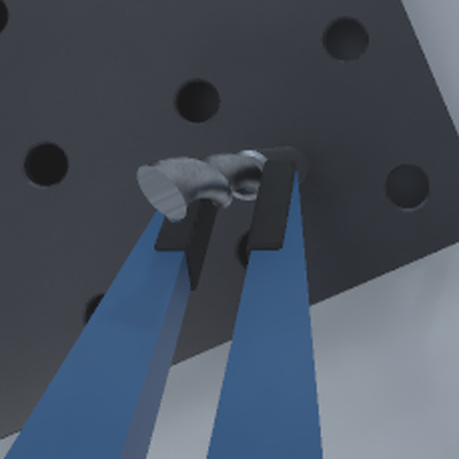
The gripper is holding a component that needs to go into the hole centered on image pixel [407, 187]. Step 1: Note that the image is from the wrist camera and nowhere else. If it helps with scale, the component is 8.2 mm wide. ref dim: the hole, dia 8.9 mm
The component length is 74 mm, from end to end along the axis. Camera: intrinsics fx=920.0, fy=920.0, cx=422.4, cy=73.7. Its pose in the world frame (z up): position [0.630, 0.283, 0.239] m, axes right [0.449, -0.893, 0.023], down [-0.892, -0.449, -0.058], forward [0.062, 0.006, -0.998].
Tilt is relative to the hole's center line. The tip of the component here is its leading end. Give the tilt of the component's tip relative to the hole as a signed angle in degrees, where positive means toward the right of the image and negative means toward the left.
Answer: +5°
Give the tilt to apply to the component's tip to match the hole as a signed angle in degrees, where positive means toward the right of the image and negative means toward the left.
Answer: -5°
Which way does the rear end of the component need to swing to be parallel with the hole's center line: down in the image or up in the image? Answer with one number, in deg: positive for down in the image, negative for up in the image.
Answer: 0
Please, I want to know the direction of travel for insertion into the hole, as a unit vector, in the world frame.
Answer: [0.00, 0.00, -1.00]
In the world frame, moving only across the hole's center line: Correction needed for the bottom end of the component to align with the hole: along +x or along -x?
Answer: +x
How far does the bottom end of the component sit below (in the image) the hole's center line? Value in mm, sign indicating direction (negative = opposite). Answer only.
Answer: -4.7
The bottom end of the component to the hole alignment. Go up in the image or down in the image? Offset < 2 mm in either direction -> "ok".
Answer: down
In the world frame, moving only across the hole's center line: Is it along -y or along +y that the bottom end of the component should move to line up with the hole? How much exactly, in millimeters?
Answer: -y, 23.4 mm
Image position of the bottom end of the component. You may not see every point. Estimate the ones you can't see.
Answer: (288, 167)
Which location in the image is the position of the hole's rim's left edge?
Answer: (386, 187)
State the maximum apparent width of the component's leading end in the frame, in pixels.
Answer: 33 px
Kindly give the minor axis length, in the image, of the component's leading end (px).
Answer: 32 px
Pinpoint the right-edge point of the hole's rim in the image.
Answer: (428, 187)
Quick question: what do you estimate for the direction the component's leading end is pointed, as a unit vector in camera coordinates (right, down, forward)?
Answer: [0.06, 0.06, 1.00]
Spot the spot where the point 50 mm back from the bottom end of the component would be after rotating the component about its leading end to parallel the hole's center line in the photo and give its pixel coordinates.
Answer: (246, 181)
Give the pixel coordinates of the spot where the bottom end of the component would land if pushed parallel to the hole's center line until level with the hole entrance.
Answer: (293, 165)
